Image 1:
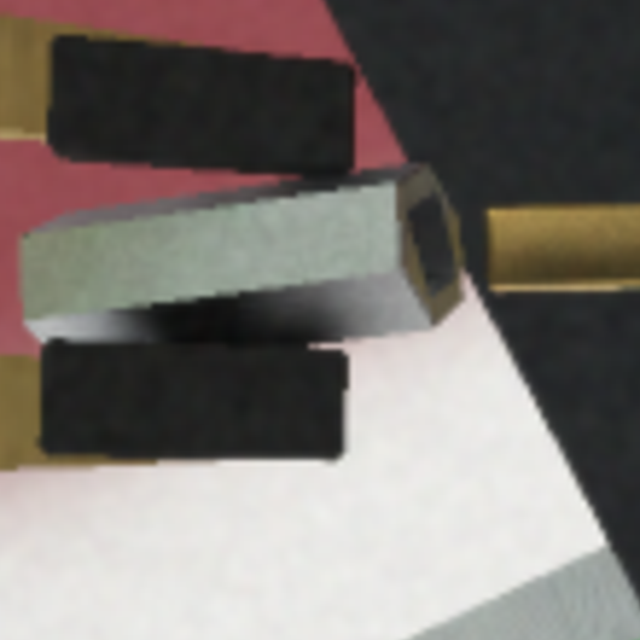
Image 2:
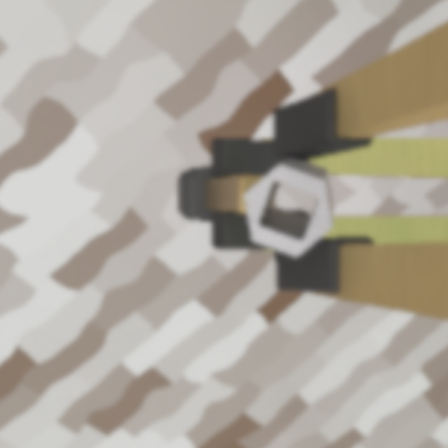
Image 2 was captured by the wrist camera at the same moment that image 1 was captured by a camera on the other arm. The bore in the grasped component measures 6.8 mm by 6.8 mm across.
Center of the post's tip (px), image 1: [488, 250]
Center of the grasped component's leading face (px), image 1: [433, 244]
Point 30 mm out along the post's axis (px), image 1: [73, 258]
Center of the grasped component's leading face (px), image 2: [298, 193]
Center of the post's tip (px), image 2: [258, 193]
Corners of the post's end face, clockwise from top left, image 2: [242, 177], [274, 177], [274, 210], [242, 209]
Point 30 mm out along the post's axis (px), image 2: [301, 192]
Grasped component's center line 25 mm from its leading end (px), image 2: [290, 208]
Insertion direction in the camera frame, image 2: [-0.28, -0.10, 0.95]
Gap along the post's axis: 3 mm
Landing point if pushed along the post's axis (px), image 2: [293, 193]
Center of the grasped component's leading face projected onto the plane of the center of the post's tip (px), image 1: [482, 243]
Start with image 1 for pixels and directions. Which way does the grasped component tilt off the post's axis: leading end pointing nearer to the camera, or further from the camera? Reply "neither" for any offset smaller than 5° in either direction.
Nearer
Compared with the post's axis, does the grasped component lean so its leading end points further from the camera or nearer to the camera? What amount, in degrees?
Nearer, 16°
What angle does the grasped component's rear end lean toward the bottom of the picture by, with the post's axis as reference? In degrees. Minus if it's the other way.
6
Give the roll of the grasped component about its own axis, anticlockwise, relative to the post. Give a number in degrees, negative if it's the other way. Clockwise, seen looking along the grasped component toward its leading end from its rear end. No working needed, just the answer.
-19
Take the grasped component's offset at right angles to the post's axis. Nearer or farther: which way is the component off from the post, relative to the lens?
Nearer
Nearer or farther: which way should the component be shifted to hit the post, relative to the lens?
Farther
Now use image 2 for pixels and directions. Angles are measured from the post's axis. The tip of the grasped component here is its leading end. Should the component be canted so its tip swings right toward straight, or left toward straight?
Left
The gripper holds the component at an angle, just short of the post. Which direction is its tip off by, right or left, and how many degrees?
Right, 16 degrees
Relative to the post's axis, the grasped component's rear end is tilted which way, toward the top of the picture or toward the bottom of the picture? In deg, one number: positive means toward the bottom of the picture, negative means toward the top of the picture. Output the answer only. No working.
5
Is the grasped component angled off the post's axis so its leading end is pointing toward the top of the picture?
Yes
